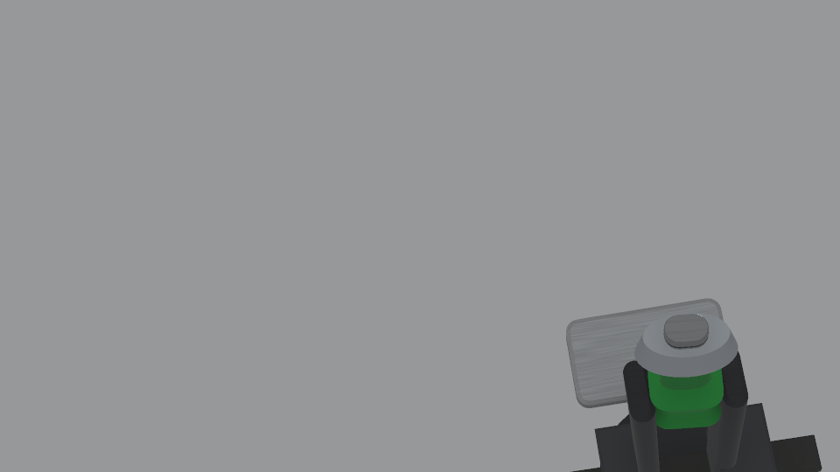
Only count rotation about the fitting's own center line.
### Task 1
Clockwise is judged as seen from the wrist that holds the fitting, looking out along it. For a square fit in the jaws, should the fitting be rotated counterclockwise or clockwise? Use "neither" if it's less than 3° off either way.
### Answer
clockwise
